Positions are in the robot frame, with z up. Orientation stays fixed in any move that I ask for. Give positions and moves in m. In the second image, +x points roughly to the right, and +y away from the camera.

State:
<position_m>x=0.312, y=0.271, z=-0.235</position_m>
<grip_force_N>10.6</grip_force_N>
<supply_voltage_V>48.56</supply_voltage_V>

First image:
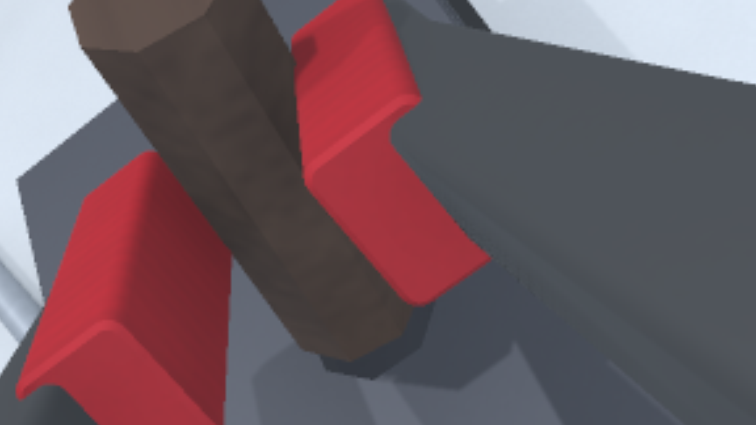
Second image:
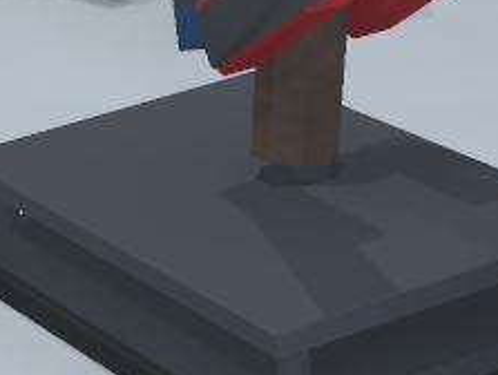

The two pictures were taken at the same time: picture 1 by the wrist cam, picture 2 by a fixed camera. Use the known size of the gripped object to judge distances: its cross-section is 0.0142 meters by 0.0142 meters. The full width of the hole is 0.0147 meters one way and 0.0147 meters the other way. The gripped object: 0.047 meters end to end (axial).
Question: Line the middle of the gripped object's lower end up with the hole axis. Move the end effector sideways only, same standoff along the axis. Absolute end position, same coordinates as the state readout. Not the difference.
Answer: x=0.313, y=0.271, z=-0.235
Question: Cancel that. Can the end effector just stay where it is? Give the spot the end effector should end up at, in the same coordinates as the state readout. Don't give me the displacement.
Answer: x=0.312, y=0.271, z=-0.235
